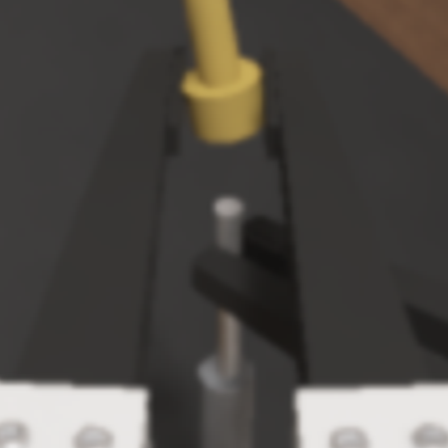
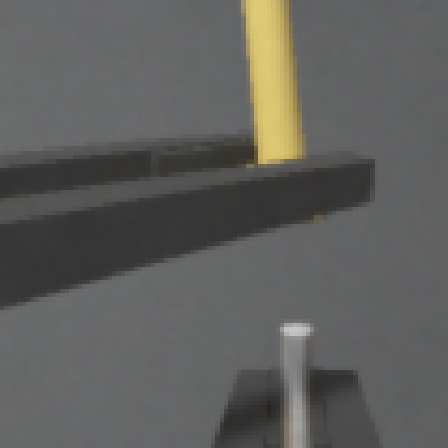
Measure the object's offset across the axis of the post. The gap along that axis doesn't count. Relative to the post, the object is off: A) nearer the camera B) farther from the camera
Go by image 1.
A

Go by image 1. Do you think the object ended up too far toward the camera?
Yes

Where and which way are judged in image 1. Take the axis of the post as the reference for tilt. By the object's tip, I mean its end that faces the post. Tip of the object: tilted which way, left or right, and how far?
10.0° to the right

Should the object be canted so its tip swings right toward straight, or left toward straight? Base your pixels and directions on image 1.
Left
